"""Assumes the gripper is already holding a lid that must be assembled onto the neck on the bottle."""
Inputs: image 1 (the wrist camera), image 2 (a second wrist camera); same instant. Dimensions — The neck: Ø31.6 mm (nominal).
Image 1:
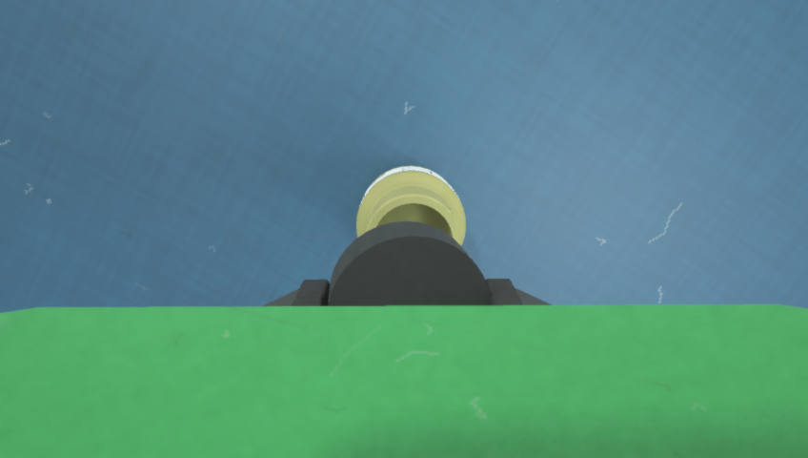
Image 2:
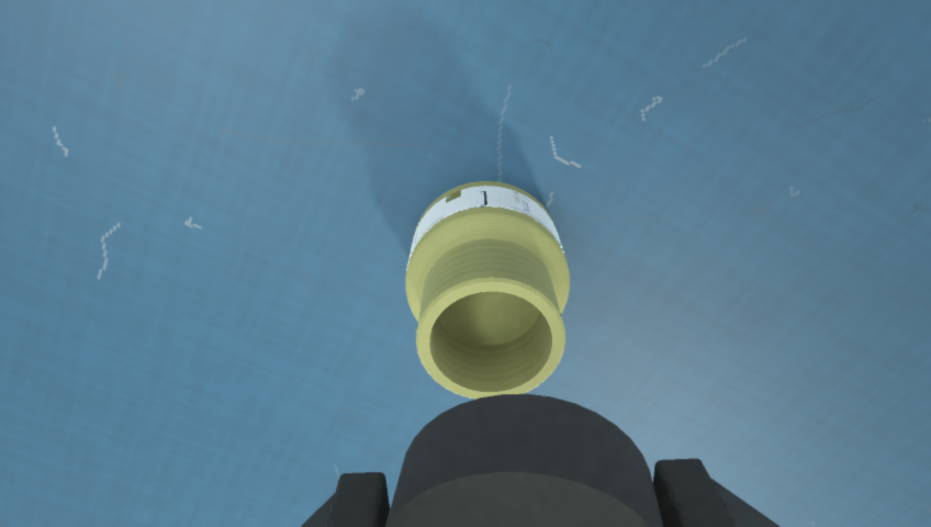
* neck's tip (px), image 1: (413,242)
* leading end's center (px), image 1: (403,292)
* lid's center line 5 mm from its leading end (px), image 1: (406,300)
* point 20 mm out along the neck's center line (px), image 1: (415,260)
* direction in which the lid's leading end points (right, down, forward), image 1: [-0.12, -0.25, 0.96]
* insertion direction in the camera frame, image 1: [-0.01, -0.23, 0.97]
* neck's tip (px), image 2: (490,344)
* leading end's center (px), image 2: (523,491)
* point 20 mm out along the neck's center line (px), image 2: (494,410)
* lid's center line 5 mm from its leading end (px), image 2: (523,520)
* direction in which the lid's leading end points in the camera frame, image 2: [0.11, -0.44, 0.89]
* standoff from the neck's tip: 39 mm
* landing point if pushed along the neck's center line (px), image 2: (507,334)
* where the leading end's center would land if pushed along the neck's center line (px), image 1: (402,249)

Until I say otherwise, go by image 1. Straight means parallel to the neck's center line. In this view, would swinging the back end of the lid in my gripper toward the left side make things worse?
No

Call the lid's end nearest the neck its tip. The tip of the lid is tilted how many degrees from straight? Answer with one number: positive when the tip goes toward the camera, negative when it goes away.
+2°

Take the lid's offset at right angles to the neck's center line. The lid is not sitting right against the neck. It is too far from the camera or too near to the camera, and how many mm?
Too far from the camera, by 2 mm.
